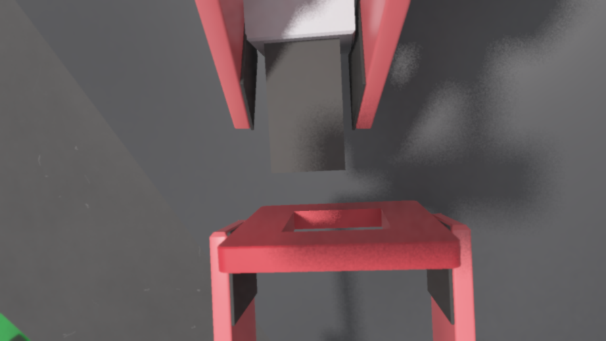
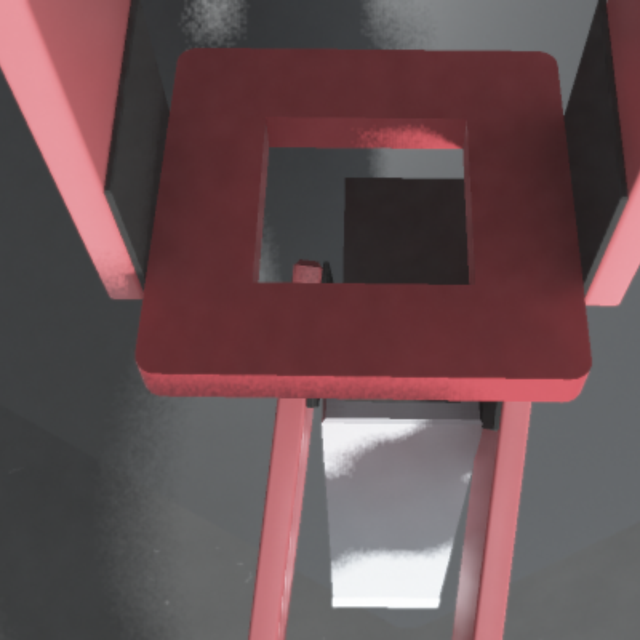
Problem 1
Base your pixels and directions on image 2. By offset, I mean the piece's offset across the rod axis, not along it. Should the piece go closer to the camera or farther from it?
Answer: Farther
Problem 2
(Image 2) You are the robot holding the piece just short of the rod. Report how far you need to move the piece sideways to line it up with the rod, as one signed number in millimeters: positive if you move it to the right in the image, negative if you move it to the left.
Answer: +5.8 mm
